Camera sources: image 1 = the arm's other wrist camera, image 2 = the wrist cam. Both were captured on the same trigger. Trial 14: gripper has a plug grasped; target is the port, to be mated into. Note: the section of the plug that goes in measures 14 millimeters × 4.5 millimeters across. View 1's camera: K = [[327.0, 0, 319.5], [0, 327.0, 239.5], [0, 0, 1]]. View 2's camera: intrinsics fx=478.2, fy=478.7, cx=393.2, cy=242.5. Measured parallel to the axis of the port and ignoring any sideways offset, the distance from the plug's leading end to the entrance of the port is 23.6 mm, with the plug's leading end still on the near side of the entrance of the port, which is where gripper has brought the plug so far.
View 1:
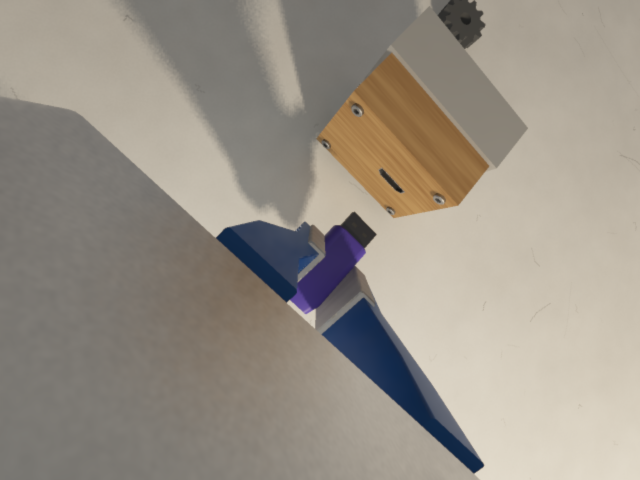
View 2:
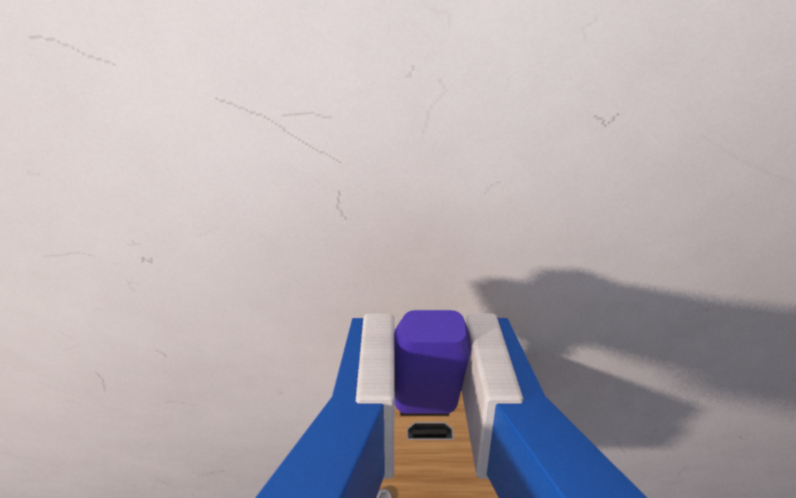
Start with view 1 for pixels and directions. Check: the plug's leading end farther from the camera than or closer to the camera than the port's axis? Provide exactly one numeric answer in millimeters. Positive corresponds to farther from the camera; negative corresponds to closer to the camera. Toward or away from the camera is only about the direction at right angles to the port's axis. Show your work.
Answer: View 1: tip at (363,223), port at (390,181)
View 2: tip at (424,409), port at (430,430)
Let g be the gap along the axis, d the offset away from view 1's camera, and s the offset to the right in view 1
s ≈ 3.2 mm
In view 1 it looks 20.4 mm out along the axis: 0.89 g + 0.46 d - 0.01 s = 20.4
In view 2 it looks 5.6 mm out along the axis: 0.33 g + 0.86 d - 0.38 s = 5.6
Solving: g = 23.5 mm, d = -1.1 mm
Answer: -1.1
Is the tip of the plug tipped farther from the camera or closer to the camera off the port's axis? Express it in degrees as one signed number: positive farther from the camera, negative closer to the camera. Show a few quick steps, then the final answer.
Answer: If it were straight, the plug would be seen about 71° from end-on
It's seen about 72° from end-on
Its rear end leans 72 - 71 = 1° farther from the camera, so its tip points closer to the camera
Answer: -1
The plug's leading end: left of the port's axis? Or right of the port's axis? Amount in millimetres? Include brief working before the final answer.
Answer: Tip at (363,223), port at (390,181)
Gap along the axis ≈ 23.6 mm
Pushed straight in, it lands at (396,184)
Its miss has a component of 7.1 px right
Scale that way ≈ 2.25 px/mm
Offset = 7.1 / 2.25 = 3.2 mm
Answer: 3.2 mm right
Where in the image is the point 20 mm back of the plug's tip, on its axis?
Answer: (333,257)
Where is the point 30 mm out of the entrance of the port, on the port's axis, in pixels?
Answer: (348,229)
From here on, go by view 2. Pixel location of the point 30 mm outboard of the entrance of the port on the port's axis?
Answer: (434,393)
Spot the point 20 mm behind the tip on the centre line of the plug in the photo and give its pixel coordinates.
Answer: (427,377)
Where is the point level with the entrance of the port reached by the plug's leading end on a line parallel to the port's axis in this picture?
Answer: (421,436)
